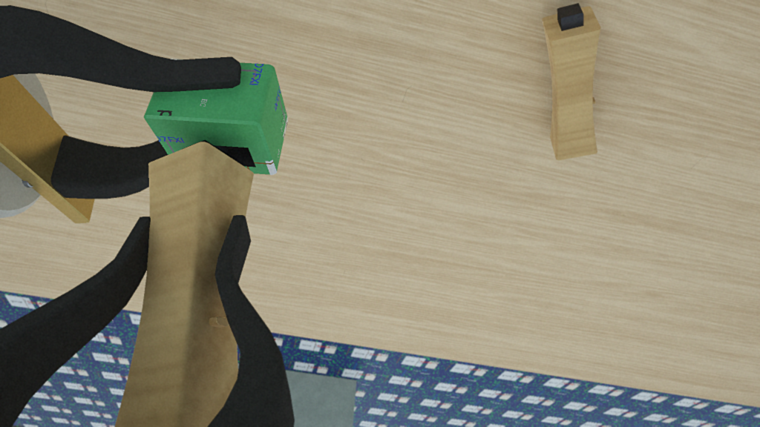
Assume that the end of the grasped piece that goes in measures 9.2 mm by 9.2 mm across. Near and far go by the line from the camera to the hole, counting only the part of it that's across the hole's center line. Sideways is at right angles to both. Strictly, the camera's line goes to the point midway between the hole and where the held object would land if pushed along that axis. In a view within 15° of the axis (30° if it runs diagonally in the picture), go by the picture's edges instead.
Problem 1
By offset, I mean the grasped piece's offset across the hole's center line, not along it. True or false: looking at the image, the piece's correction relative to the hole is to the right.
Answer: True

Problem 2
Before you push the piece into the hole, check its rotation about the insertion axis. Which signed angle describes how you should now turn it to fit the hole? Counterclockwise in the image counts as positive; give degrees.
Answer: -25.9°

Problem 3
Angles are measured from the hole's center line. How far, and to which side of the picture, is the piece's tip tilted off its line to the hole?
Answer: 9.6° to the left

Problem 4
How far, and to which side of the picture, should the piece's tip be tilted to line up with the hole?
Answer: 9.6° to the right

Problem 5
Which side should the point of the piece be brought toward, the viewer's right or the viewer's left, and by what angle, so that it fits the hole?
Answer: The viewer's right, 9.6°

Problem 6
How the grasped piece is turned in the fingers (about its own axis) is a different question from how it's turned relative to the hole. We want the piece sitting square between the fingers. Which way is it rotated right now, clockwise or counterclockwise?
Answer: Right now it's rotated counterclockwise, by 25.9°.

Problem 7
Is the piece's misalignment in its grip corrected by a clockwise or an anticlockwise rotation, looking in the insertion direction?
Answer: Clockwise

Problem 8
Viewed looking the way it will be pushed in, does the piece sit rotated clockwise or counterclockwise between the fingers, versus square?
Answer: counterclockwise
